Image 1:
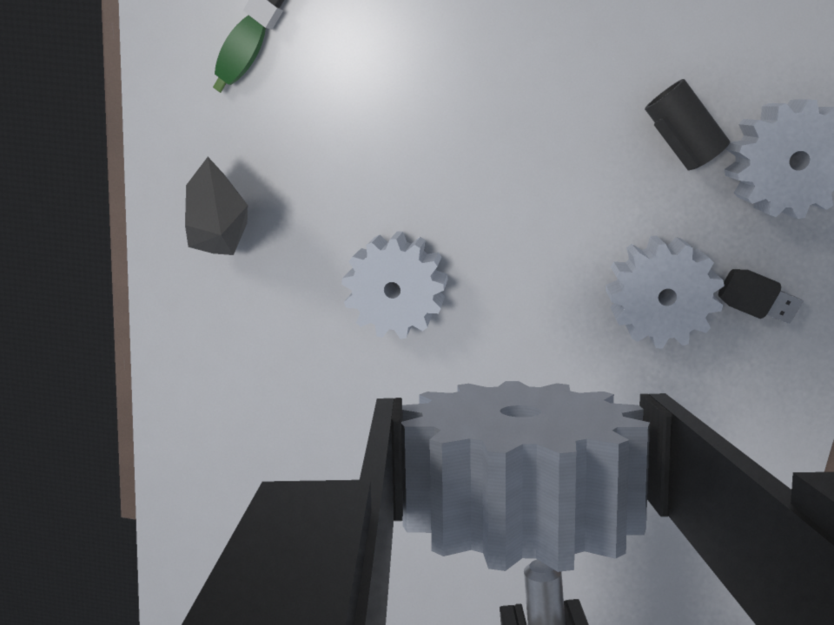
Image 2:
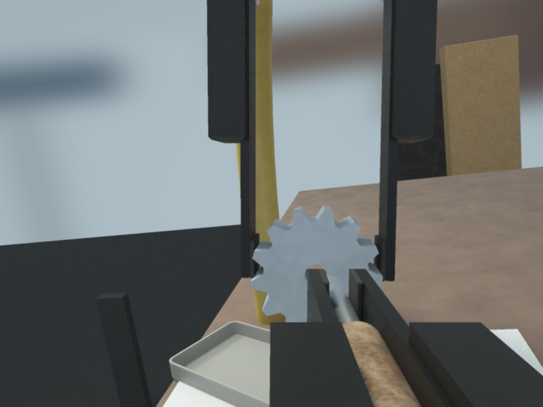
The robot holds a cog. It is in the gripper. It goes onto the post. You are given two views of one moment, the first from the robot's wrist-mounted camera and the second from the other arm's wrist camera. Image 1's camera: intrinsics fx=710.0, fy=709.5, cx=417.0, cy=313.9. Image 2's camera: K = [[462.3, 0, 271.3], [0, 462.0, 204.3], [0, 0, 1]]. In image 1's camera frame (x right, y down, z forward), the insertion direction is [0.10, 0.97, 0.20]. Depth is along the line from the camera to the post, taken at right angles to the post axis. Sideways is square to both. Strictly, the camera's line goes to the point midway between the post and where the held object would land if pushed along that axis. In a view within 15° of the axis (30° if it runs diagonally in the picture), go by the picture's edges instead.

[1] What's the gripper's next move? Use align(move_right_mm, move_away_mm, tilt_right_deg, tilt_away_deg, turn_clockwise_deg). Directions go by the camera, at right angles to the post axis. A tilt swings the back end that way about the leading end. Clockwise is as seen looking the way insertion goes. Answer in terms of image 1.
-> align(3.5, 0.6, -4, -3, 0)
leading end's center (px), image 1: (520, 511)
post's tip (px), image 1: (542, 565)
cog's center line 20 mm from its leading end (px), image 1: (520, 413)
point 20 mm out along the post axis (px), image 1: (535, 473)
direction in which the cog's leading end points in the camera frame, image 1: [0.02, 0.99, 0.15]
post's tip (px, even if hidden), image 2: (329, 286)
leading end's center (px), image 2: (315, 275)
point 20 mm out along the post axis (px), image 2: (323, 269)
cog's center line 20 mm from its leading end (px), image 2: (315, 263)
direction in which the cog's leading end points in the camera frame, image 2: [-0.08, 0.08, -0.99]
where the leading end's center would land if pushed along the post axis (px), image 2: (319, 285)
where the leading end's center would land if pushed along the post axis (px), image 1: (524, 567)
